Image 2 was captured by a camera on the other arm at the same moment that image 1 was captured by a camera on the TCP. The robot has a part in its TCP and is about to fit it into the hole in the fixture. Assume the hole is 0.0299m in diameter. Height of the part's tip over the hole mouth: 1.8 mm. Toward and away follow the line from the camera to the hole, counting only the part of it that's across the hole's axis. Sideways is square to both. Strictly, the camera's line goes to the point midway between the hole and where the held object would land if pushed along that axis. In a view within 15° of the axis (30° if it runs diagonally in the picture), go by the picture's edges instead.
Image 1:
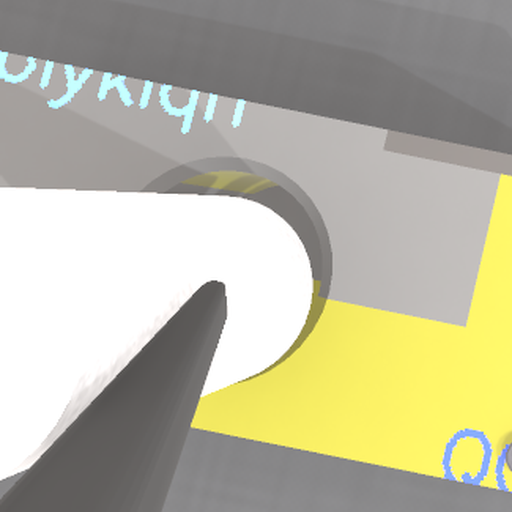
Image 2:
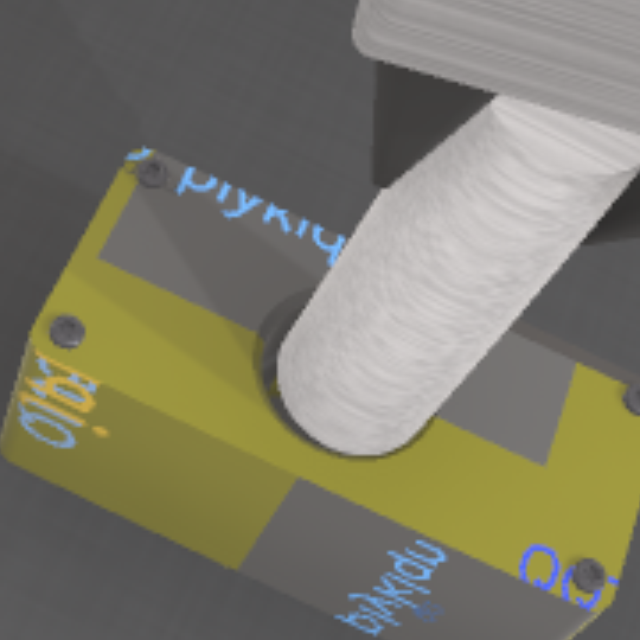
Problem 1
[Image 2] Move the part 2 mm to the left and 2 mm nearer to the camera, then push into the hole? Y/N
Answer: No. That move goes the wrong way. Tilt the part's tail end 3° to the left, pivoting on its tip. Move the part 2 mm to the left and 2 mm further from the camera. Then slide it straight in.
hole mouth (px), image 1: x=217, y=270
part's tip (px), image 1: x=217, y=289
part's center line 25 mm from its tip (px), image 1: x=159, y=299
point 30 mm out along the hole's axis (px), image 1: x=137, y=271
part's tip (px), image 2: x=354, y=380
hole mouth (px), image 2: x=348, y=370
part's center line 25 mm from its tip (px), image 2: x=407, y=310
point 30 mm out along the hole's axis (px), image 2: x=405, y=276
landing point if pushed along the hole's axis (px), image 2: x=351, y=385
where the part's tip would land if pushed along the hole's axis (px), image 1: x=222, y=289
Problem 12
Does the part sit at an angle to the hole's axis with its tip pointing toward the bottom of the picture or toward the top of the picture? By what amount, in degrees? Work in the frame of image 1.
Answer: 2° up
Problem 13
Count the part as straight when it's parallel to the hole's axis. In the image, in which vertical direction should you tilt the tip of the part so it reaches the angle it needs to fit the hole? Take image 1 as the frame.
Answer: Down
